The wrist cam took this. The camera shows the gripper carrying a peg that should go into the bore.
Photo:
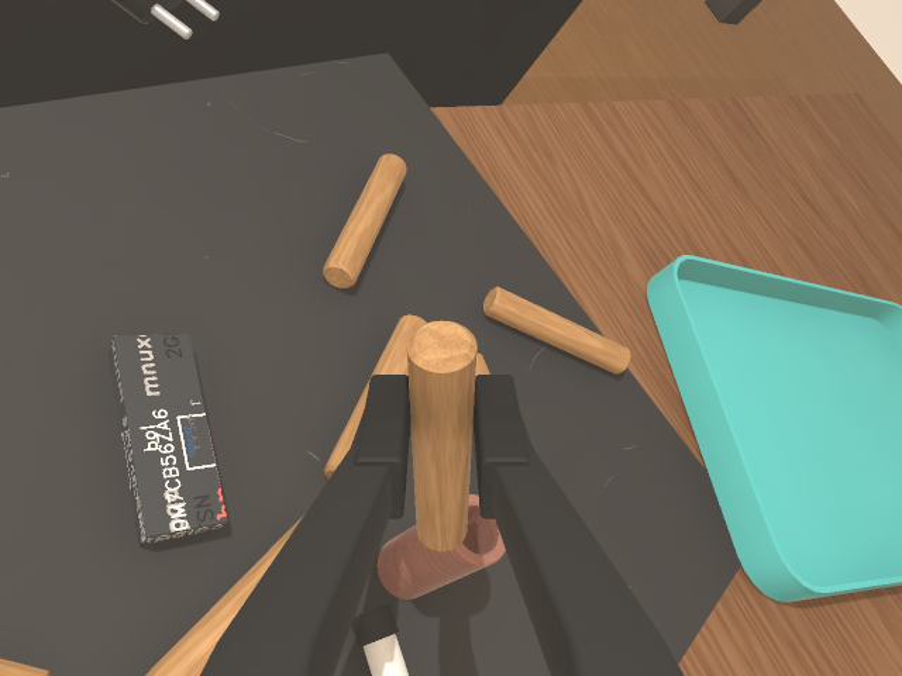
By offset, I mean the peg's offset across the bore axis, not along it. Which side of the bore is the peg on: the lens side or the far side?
the lens side
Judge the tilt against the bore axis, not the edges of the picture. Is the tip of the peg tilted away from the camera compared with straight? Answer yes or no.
yes
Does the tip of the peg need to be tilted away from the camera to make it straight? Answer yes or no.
no
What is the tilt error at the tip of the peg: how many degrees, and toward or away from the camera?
21° away from the camera
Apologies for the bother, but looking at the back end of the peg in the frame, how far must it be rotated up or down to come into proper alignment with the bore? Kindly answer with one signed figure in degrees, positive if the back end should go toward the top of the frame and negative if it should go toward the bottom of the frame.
-24°
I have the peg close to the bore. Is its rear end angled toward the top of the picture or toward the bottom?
Top
